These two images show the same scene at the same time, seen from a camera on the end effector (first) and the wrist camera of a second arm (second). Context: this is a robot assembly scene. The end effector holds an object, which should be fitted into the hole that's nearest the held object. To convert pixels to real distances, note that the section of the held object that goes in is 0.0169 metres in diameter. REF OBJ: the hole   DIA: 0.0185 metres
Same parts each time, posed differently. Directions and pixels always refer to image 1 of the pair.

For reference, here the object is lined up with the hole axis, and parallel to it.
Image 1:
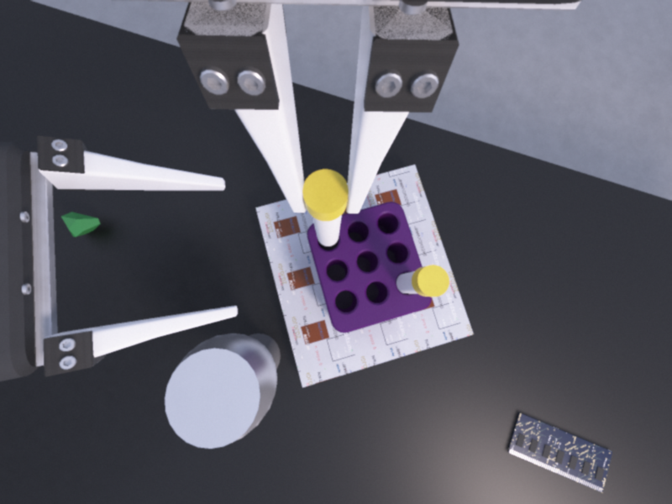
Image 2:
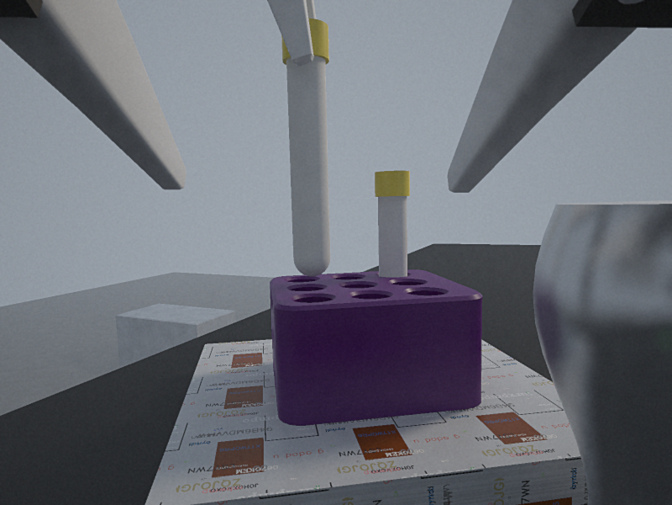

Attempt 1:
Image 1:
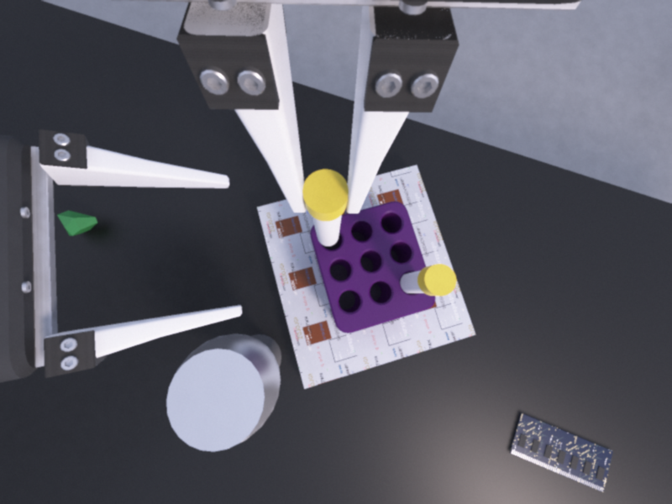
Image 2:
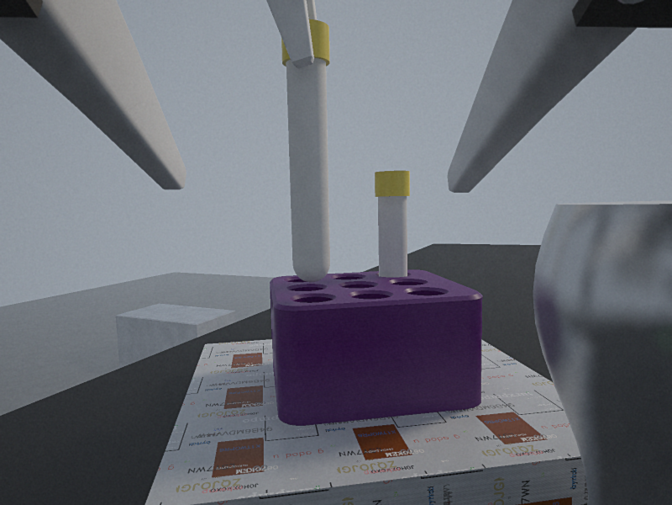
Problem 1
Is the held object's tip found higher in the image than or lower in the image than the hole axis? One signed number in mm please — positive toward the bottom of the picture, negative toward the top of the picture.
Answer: 0.2
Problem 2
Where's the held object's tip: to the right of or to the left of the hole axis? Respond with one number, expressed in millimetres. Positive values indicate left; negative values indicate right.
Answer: 3.1
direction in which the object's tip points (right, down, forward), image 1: [-0.02, 0.14, 0.99]

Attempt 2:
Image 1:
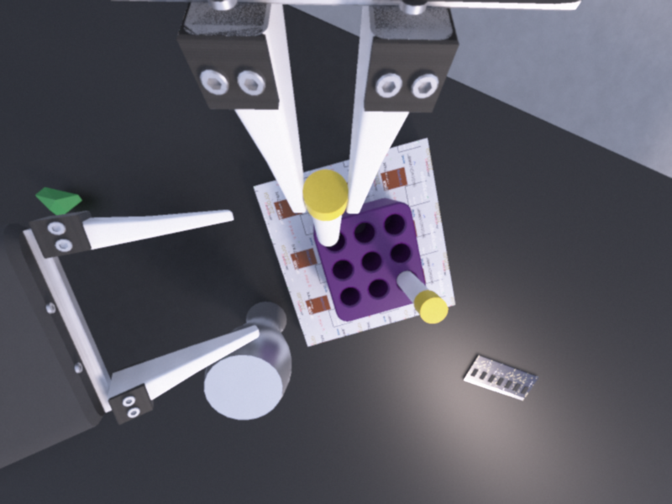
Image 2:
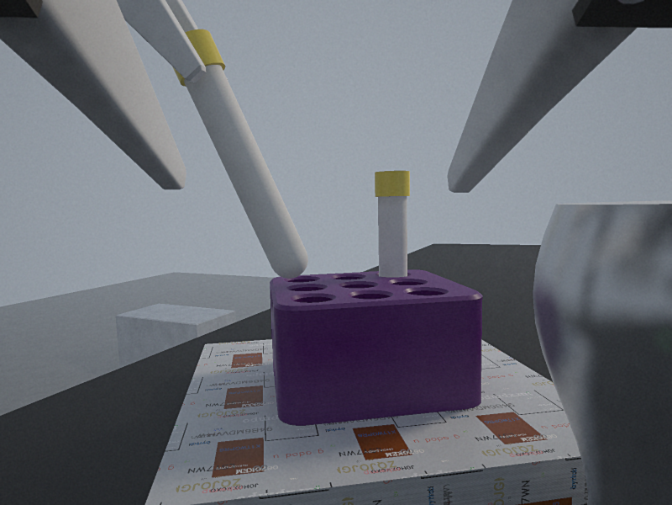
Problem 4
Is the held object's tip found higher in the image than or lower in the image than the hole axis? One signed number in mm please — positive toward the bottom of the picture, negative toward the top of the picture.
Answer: -6.0
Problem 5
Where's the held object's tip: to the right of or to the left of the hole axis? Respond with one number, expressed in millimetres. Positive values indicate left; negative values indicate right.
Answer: 6.4
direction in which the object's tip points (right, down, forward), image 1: [-0.02, 0.14, 0.99]

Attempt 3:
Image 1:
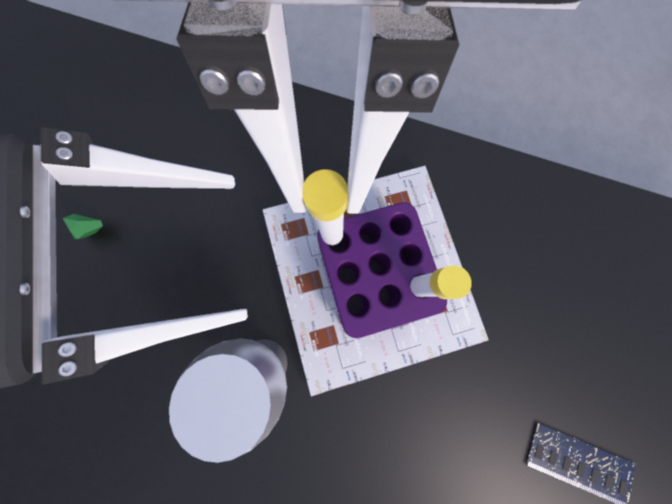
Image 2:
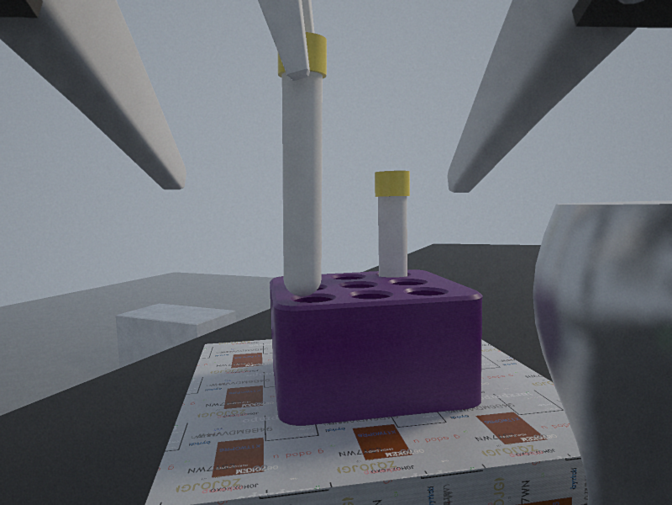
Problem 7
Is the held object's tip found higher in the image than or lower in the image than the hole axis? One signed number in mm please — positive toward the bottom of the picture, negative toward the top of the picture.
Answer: -3.9
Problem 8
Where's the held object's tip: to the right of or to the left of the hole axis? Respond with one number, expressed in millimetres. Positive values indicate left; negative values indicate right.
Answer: 5.6
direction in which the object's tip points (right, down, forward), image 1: [0.02, 0.12, 0.99]
